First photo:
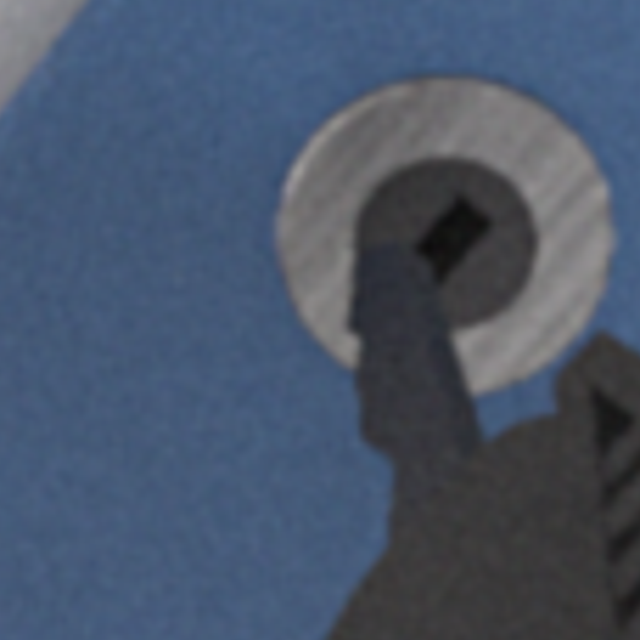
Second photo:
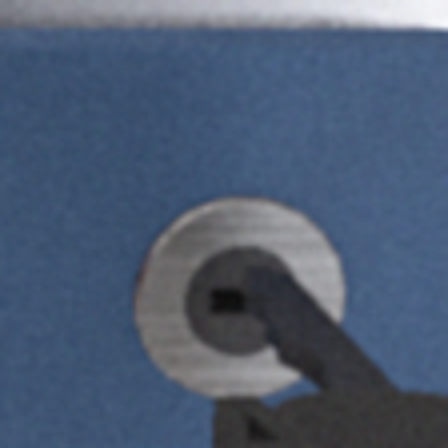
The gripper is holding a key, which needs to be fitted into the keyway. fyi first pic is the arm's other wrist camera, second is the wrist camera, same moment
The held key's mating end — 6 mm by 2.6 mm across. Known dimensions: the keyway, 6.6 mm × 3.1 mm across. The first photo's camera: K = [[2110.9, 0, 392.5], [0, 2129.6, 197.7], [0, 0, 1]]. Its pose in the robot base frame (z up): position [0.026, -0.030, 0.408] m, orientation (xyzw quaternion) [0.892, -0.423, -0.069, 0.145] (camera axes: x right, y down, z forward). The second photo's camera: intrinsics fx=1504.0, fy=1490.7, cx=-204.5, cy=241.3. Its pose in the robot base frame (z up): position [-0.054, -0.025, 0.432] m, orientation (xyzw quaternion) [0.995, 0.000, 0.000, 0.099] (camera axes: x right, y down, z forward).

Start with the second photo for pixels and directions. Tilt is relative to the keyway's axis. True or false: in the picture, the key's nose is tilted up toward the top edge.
True
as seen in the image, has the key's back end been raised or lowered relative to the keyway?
it's been lowered.
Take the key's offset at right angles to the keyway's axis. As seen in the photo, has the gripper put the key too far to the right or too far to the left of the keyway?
It has put it too far to the left.
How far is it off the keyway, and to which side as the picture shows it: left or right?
1.6 mm to the left
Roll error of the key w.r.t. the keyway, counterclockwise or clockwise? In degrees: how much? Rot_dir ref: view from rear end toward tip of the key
0°
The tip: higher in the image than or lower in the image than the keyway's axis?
Higher
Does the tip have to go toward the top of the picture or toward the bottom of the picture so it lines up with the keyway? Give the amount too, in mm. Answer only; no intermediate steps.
4.4 mm down
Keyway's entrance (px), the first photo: [445, 245]
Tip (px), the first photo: [375, 267]
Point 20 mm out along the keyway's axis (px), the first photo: [454, 368]
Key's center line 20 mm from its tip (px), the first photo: [418, 431]
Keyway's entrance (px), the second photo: [242, 301]
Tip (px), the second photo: [252, 277]
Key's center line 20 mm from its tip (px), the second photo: [323, 360]
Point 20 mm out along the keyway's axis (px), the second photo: [306, 353]
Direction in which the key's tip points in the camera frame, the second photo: [-0.01, -0.33, 0.94]
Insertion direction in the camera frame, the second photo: [0.00, -0.20, 0.98]
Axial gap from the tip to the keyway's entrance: 8.2 mm
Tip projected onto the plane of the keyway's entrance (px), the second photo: [228, 260]
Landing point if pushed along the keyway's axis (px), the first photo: [376, 222]
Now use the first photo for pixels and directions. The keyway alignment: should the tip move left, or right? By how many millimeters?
4.4 mm right
